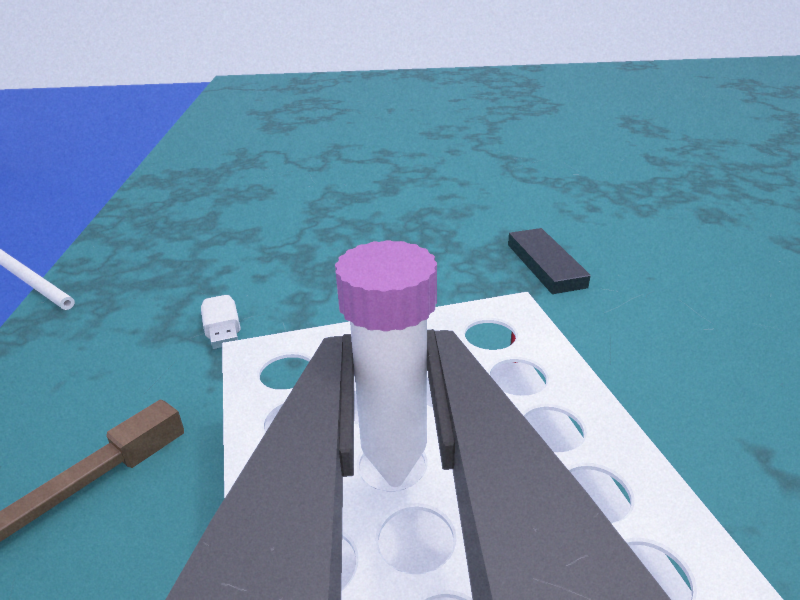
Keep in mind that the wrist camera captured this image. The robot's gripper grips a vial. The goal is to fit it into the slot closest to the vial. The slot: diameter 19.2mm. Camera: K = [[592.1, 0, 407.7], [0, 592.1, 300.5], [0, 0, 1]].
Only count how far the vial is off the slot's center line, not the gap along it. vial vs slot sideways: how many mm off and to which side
0.7 mm, right
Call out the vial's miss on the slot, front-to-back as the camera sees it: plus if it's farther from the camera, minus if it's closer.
-8.0 mm
